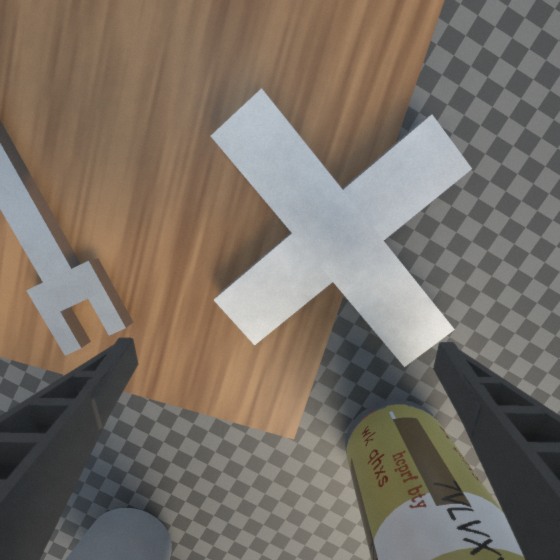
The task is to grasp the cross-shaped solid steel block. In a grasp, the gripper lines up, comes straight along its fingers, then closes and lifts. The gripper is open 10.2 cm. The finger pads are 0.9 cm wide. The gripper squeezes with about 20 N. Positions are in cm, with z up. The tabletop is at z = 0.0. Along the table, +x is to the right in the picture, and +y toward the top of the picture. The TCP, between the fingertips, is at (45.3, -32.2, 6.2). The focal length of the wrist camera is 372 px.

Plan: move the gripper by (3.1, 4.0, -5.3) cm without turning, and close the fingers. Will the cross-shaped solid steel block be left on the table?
No

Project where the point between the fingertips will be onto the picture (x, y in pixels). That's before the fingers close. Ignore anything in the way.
(352, 226)
